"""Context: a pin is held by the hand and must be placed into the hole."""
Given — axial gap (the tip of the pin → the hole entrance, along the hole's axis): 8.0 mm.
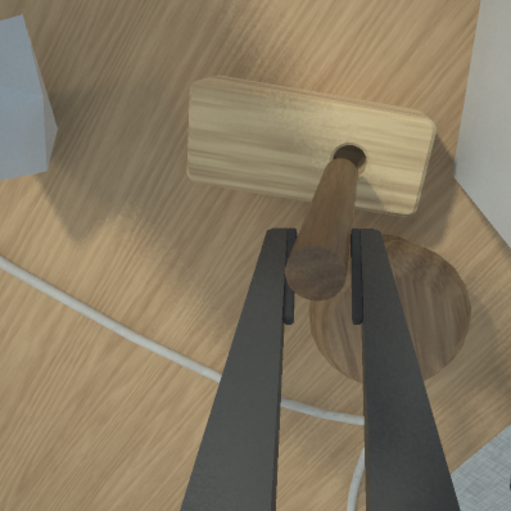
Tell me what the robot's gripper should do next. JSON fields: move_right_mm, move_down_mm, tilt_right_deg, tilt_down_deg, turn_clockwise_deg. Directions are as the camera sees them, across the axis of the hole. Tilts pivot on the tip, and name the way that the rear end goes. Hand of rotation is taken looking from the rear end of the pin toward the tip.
{"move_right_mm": 3.1, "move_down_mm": -2.4, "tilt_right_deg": 3, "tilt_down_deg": 0, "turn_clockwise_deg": 0}

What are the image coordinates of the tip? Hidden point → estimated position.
[340, 175]

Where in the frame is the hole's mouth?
[349, 163]

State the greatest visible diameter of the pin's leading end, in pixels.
35

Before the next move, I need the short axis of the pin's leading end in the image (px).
34

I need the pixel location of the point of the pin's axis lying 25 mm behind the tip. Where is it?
[335, 197]

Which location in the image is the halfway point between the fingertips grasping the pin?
[323, 231]

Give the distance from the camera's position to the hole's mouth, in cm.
16.8 cm

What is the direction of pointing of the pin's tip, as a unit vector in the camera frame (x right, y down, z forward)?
[0.08, -0.38, 0.92]

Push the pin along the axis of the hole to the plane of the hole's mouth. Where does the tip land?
[341, 169]
